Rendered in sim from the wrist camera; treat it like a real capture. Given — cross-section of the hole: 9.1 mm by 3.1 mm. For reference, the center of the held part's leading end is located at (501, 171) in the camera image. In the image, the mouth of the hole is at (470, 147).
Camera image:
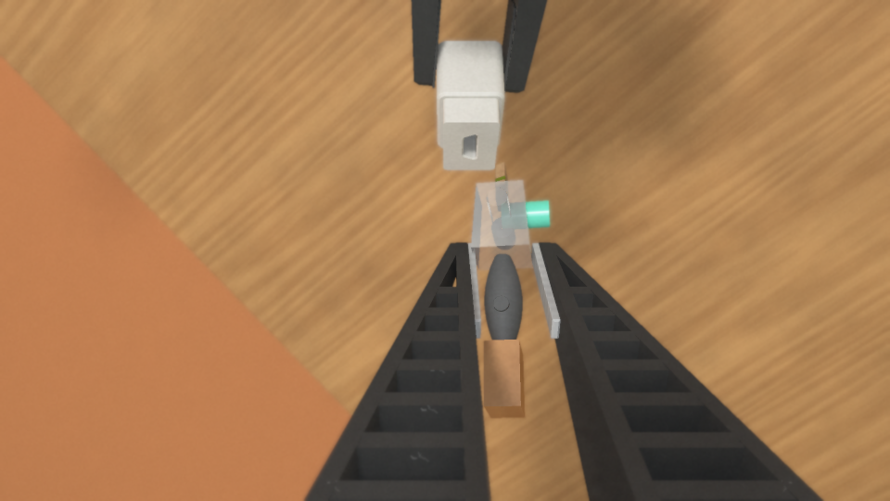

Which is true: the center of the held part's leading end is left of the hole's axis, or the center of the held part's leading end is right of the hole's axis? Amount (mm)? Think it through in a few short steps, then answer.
Tip at (501, 171), hole at (470, 147)
Gap along the axis ≈ 5.4 mm
Pushed straight in, it lands at (500, 152)
Its miss has a component of 30.3 px right
Scale that way ≈ 4.18 px/mm
Offset = 30.3 / 4.18 = 7.2 mm
Final answer: 7.2 mm right
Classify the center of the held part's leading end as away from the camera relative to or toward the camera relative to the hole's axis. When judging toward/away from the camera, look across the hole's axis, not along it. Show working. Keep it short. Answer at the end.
Tip at (501, 171), hole at (470, 147)
Gap along the axis ≈ 5.4 mm
Pushed straight in, it lands at (500, 152)
Its miss has a component of 6.6 px away from the camera
Scale that way ≈ 2.48 px/mm
Offset = 6.6 / 2.48 = 2.7 mm
Final answer: Away
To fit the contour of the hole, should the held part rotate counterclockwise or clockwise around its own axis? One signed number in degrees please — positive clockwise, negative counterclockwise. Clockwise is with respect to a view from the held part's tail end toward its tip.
10
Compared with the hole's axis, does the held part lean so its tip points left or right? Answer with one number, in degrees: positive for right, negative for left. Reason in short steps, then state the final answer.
Tip at (501, 171)
50 mm back along its center line: (504, 379)
If it were straight, that would be at (511, 376)
The difference has a component of 6.4 px left
At about 4.91 px/mm, that's 6.4 / 4.91 = 1.3 mm
Its tail end leans asin(1.3 / 50) = 1° that way, so its tip points right
Final answer: 1
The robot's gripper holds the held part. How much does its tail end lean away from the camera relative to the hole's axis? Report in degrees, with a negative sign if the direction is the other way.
3
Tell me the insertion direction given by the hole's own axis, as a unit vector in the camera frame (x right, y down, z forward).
[0.00, -0.89, 0.46]
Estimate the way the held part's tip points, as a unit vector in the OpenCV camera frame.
[0.02, -0.91, 0.42]
